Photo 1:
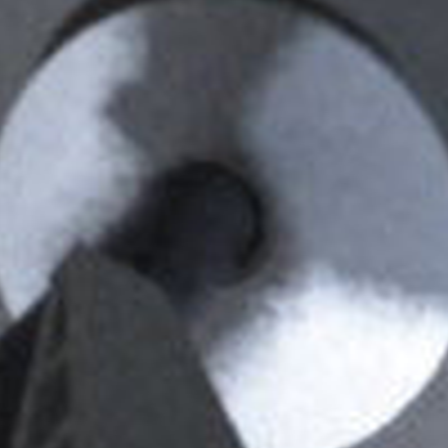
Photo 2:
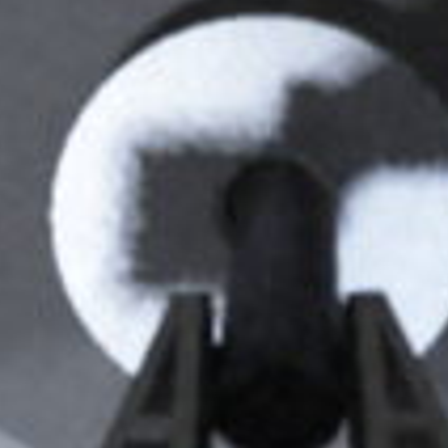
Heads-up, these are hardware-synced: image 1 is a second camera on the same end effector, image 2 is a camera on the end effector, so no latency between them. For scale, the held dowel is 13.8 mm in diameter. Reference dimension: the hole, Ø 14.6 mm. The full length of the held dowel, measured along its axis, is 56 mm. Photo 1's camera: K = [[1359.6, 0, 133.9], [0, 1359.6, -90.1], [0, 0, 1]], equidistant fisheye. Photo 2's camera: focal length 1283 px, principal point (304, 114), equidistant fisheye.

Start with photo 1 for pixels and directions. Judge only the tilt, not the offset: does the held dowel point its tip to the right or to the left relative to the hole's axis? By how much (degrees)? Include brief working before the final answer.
Tip at (199, 217)
50 mm back along its center line: (34, 412)
If it were straight, that would be at (25, 387)
The difference has a component of 7.7 px to the right
At about 10.93 px/mm, that's 7.7 / 10.93 = 0.7 mm
Its tail end leans asin(0.7 / 50) = 1° that way, so its tip points to the left
Answer: left, 1°

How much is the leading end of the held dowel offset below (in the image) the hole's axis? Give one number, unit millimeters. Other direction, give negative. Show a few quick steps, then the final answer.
Tip at (199, 217), hole at (204, 221)
Gap along the axis ≈ 3.8 mm
Pushed straight in, it lands at (209, 208)
Its miss has a component of 14.2 px toward the top of the picture
Scale that way ≈ 7.83 px/mm
Offset = 14.2 / 7.83 = 1.8 mm
Answer: -1.8

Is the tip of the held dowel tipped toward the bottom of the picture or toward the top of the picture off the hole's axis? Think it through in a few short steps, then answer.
Tip at (199, 217)
50 mm back along its center line: (34, 412)
If it were straight, that would be at (25, 387)
The difference has a component of 23.9 px toward the bottom of the picture
At about 10.37 px/mm, that's 23.9 / 10.37 = 2.3 mm
Its tail end leans asin(2.3 / 50) = 3° that way, so its tip points toward the top of the picture
Answer: up

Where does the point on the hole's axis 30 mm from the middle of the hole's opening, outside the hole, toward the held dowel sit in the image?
(117, 309)

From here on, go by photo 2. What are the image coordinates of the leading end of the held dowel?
(286, 213)

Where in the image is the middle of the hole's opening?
(273, 208)

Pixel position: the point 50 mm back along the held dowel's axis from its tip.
(278, 384)

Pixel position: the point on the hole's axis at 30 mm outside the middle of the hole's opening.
(274, 287)

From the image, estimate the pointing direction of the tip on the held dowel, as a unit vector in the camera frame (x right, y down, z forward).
[0.00, -0.28, 0.96]

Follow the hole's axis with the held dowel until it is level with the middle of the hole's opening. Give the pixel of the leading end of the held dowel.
(286, 204)
